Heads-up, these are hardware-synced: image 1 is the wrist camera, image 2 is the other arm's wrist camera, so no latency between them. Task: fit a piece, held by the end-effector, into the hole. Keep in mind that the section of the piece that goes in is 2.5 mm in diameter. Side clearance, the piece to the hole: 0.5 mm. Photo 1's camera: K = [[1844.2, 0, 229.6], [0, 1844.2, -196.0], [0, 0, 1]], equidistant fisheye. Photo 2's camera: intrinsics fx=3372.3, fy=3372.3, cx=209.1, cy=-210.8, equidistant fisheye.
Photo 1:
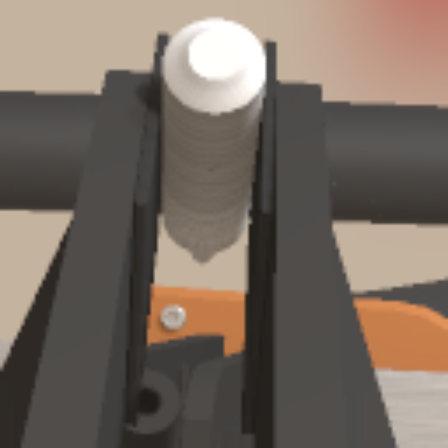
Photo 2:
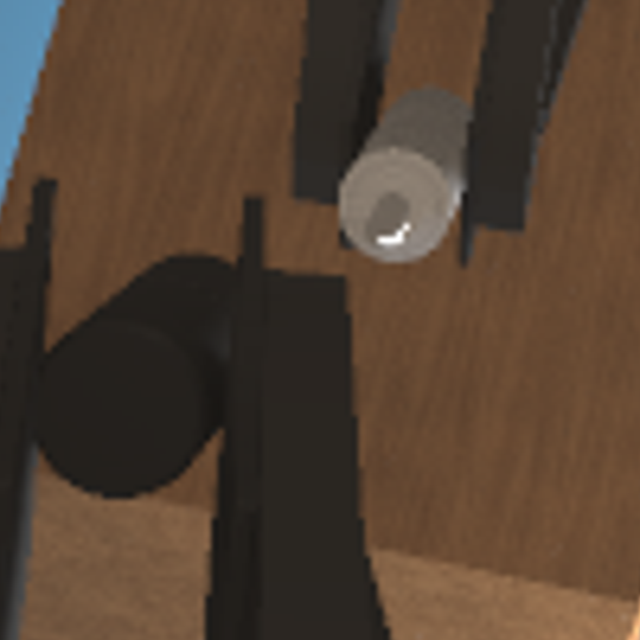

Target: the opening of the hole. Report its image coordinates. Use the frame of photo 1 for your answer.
(145, 401)
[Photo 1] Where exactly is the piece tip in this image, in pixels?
(201, 263)
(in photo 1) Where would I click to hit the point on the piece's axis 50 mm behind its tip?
(215, 56)
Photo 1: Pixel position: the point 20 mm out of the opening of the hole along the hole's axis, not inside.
(148, 351)
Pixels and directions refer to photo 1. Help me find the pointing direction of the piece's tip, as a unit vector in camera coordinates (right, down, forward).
[-0.03, 0.55, 0.84]
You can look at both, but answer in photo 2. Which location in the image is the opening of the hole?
(194, 331)
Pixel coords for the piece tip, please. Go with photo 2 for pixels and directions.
(377, 241)
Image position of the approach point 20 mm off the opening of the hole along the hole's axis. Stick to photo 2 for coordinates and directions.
(246, 279)
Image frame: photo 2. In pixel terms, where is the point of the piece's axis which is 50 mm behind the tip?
(431, 134)
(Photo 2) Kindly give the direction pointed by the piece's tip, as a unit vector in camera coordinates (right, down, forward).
[-0.14, 0.04, -0.99]
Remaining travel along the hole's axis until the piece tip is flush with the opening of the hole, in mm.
48.2 mm
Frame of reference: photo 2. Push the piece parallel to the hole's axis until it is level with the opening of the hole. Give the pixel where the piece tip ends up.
(286, 358)
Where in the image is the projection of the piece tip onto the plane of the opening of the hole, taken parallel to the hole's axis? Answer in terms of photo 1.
(186, 399)
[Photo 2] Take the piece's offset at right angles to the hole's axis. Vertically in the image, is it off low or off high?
Low
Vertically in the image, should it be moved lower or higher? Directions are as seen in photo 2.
Higher
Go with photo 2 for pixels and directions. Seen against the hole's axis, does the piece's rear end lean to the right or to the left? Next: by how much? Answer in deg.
left, 1°
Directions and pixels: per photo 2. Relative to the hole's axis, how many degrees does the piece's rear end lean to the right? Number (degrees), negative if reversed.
-1
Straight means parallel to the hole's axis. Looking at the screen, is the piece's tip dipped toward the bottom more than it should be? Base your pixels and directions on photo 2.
Yes
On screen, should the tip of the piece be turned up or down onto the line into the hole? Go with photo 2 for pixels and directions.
up
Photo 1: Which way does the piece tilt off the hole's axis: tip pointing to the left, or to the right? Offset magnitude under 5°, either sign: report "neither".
neither
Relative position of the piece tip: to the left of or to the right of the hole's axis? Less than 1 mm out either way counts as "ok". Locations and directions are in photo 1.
right
